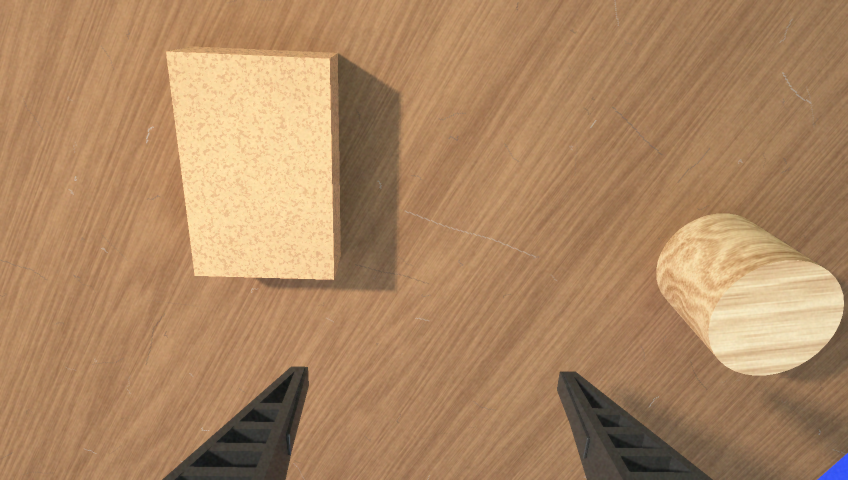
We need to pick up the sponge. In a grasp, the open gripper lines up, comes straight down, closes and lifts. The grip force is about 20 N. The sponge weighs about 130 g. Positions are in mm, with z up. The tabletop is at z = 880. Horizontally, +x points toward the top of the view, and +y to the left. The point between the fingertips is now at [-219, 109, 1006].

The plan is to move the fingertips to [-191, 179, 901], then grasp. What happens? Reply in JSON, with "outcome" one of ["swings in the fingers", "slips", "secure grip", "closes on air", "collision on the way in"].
{"outcome": "secure grip"}

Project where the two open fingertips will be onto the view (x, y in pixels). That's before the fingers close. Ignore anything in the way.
[178, 171] and [341, 176]

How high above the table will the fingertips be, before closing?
21 mm

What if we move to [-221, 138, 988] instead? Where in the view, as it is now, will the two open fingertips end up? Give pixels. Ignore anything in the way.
[221, 347] and [447, 352]

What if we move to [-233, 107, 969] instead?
[333, 345] and [532, 349]

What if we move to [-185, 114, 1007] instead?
[273, 266] and [549, 273]

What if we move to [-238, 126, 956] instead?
[287, 336] and [473, 340]

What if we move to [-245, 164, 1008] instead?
[120, 458] and [362, 461]

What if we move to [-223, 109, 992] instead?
[317, 359] and [546, 364]

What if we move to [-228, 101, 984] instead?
[344, 358] and [560, 362]
